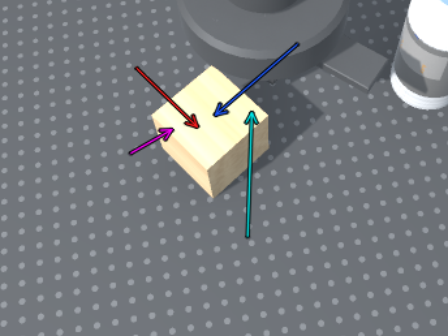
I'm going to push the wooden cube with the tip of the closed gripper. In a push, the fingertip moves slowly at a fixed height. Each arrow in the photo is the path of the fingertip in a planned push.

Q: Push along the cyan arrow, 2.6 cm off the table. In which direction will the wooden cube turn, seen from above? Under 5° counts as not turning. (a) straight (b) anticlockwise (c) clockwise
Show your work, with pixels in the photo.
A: The push goes from (247, 236) to (251, 112).
In the photo, it goes mostly up.
The center of mass is at (212, 132).
The push's line passes right of the center of mass.
Pushing up, right of the center of mass, turns it counterclockwise.
Answer: b
